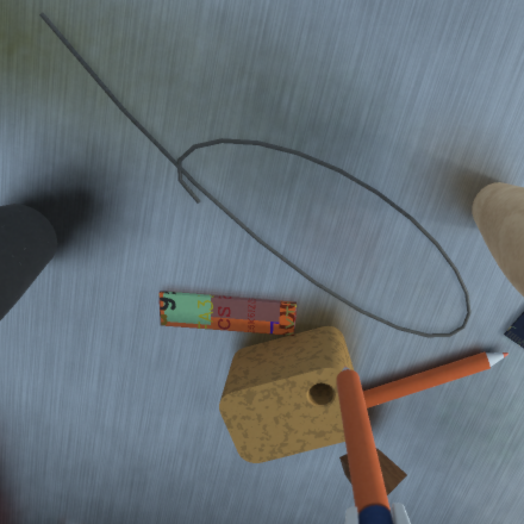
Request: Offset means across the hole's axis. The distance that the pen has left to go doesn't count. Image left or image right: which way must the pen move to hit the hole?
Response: Image left
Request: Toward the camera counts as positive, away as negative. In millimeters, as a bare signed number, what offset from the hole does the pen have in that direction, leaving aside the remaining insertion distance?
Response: 23
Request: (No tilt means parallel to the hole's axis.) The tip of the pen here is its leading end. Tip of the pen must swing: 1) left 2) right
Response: 2
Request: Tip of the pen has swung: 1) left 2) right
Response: 1
